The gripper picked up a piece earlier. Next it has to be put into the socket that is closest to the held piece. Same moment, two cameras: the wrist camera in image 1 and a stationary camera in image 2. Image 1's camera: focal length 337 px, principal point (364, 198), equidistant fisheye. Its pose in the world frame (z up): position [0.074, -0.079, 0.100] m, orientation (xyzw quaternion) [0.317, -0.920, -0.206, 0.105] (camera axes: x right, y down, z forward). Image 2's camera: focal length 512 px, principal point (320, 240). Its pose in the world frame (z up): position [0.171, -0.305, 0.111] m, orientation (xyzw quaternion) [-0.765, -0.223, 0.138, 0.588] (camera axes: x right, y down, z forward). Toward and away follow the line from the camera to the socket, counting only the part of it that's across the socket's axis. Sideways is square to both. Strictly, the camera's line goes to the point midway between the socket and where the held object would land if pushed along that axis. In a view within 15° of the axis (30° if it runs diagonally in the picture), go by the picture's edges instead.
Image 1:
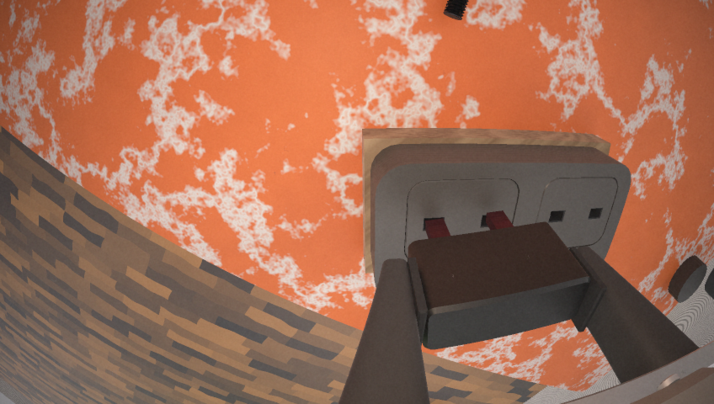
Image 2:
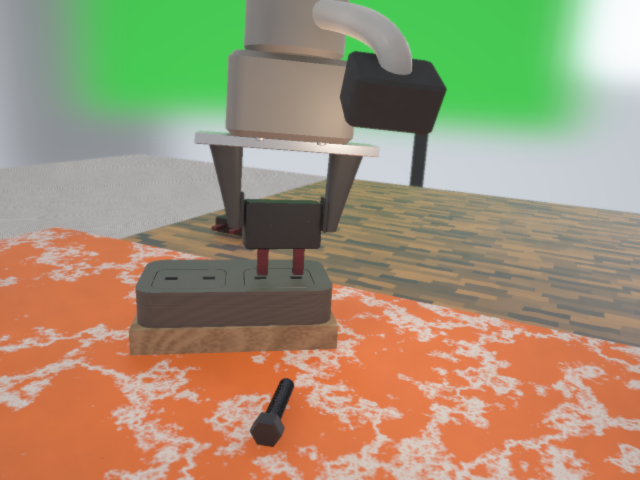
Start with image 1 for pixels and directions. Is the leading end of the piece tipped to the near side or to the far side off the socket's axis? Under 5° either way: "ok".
ok

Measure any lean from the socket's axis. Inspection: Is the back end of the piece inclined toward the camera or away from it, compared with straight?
The back end is inclined 2° away from the camera.

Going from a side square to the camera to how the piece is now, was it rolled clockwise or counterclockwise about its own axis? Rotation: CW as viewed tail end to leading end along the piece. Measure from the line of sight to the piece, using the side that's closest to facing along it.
clockwise

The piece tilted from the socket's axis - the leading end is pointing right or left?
right

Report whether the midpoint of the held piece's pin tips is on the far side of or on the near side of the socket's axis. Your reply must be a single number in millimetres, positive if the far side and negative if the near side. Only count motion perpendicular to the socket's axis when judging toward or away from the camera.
-3.0

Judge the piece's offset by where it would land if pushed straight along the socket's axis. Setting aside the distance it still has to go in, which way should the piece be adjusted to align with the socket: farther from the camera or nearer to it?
Farther

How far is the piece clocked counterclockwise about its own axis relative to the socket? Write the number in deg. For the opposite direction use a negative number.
6

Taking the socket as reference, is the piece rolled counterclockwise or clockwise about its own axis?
counterclockwise

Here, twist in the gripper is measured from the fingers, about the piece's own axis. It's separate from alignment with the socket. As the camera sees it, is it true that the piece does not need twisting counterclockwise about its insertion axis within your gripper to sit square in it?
Yes

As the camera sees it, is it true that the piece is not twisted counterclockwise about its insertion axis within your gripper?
No

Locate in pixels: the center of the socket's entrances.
(462, 222)

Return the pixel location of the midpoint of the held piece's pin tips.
(464, 219)

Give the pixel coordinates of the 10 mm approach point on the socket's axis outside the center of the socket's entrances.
(471, 237)

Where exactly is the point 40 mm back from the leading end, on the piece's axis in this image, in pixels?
(506, 304)

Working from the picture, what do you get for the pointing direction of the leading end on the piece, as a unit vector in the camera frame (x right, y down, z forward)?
[-0.04, -0.50, 0.87]

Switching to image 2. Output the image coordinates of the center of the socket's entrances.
(278, 277)

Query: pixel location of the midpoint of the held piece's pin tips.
(280, 274)

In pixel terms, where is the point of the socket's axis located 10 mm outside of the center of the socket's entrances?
(278, 262)

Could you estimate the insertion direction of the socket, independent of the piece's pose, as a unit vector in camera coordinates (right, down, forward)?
[-0.05, 0.96, 0.27]

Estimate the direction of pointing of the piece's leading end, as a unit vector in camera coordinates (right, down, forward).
[-0.06, 0.98, 0.21]

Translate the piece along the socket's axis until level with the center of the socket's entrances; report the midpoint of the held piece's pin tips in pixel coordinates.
(279, 279)

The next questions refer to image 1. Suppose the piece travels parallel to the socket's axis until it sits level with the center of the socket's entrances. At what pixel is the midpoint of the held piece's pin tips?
(461, 215)
